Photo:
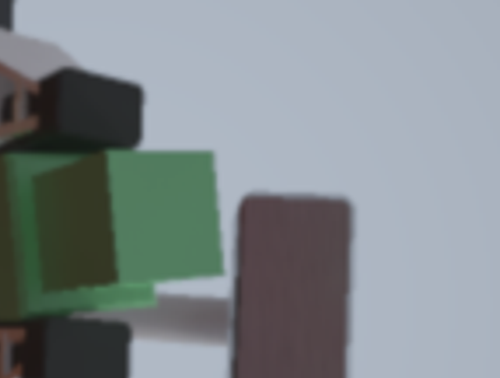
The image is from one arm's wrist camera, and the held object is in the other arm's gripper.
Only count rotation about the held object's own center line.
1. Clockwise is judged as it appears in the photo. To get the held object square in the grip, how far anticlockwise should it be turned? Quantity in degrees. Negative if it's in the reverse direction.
-10

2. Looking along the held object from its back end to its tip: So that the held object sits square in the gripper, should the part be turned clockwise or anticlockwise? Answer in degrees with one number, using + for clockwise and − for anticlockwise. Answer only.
-10

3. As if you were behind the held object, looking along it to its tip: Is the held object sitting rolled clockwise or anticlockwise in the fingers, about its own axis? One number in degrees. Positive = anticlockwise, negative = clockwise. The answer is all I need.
-10
